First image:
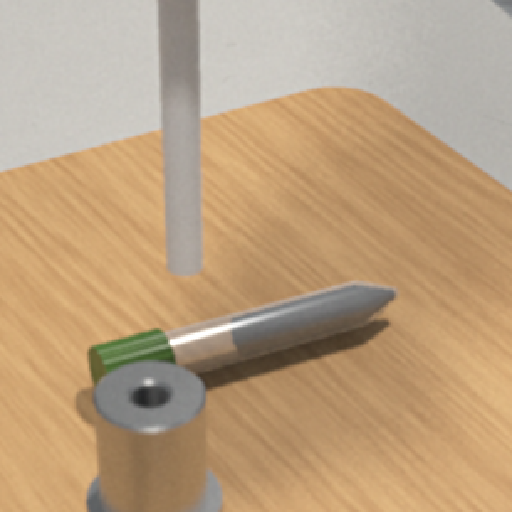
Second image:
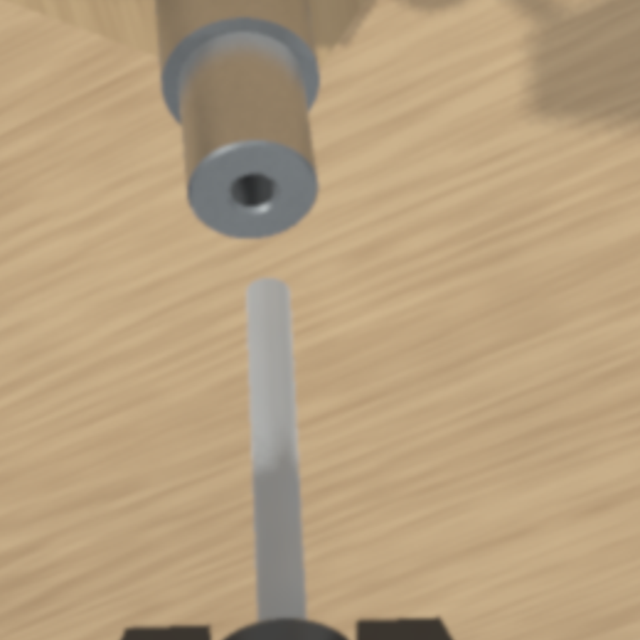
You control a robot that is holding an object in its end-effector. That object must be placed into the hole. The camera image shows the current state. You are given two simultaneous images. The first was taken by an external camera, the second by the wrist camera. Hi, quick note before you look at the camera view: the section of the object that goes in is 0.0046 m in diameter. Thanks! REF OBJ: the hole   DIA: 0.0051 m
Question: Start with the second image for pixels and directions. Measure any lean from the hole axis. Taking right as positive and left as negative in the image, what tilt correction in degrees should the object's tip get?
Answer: -3°
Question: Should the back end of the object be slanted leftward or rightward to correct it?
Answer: It should be slanted rightward.
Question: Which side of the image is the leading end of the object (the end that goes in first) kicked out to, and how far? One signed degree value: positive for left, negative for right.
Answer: -3°
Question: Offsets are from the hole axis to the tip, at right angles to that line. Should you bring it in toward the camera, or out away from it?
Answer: Out away from it
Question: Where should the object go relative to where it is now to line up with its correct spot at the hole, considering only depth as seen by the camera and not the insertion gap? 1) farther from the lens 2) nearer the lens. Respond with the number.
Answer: 1
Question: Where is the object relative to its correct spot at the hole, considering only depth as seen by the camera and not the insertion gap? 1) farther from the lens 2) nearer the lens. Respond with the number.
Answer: 2
